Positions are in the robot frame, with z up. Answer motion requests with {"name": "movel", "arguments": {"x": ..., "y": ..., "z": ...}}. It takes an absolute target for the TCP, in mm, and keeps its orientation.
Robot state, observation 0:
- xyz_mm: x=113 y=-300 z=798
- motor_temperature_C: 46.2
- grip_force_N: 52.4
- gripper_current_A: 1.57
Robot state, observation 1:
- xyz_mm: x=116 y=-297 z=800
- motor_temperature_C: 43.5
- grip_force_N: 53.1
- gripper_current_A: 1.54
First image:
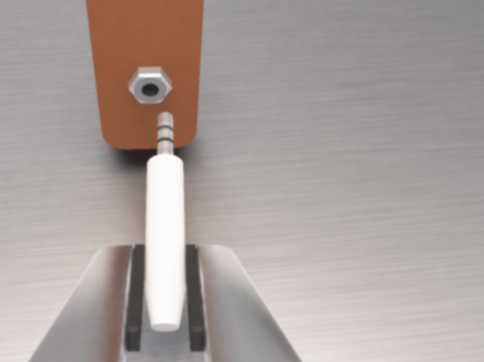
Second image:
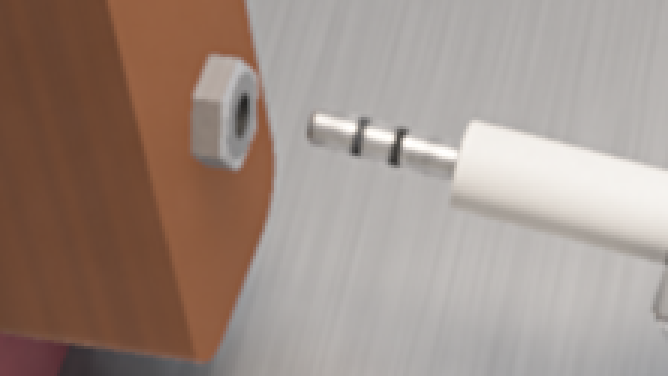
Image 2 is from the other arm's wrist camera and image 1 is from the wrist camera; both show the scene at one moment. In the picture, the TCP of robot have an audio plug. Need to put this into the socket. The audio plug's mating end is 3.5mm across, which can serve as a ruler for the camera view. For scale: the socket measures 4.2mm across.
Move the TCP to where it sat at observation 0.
{"name": "movel", "arguments": {"x": 113, "y": -300, "z": 798}}
